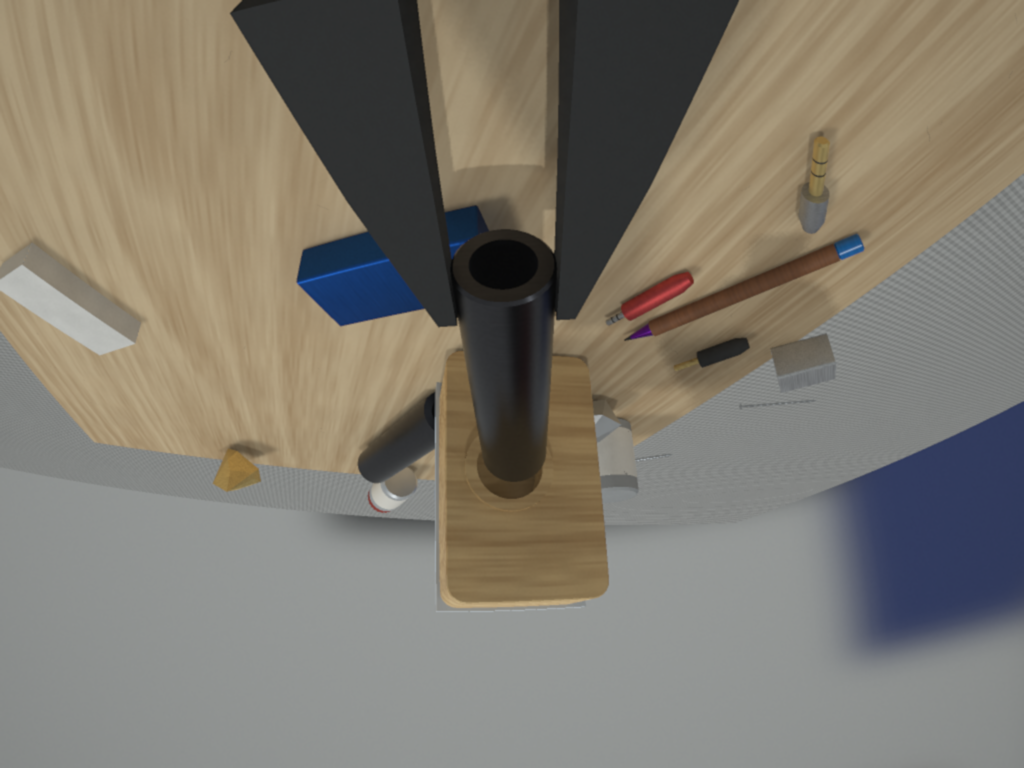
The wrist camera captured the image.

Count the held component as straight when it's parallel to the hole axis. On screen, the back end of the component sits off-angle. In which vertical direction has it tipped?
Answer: Up

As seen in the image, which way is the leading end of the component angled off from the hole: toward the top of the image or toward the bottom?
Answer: bottom

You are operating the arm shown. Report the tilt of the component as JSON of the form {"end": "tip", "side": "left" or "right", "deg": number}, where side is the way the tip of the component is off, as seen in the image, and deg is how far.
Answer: {"end": "tip", "side": "right", "deg": 12.5}

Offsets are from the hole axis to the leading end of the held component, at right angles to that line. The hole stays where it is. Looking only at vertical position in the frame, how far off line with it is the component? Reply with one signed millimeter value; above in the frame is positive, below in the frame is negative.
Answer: +2.9 mm

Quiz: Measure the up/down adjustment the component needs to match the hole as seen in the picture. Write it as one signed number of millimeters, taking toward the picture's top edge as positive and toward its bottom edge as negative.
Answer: -2.9 mm

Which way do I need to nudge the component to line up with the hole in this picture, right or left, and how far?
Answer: Right, 0.9 mm

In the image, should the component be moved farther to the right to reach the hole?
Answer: Yes
